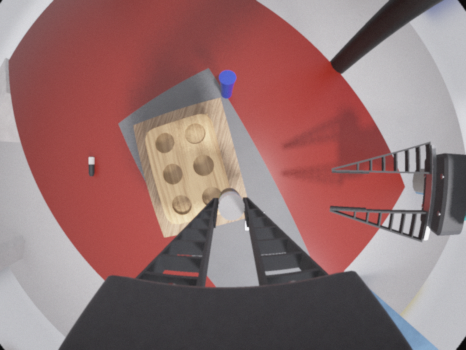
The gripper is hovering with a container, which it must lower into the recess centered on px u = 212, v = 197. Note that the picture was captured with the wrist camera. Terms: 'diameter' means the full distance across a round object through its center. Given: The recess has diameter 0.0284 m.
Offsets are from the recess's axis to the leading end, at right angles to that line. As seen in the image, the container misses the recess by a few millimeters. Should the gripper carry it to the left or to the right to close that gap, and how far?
To the left, 21 mm
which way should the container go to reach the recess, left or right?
left
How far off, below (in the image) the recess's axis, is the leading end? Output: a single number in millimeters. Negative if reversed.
-8
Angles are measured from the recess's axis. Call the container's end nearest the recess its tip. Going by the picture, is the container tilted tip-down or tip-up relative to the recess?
tip-down
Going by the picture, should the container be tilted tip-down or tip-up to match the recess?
tip-up
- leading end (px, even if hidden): (229,197)
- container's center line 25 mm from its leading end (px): (230,201)
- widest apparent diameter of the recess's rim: 21 px
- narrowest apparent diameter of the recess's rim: 20 px
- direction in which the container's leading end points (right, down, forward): [-0.04, -0.02, 1.00]
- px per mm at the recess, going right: 0.7
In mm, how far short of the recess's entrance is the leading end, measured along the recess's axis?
Unclear when looking along the axis: about 26 to 51 mm. A look from the side would settle it.
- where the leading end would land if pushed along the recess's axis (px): (227,191)
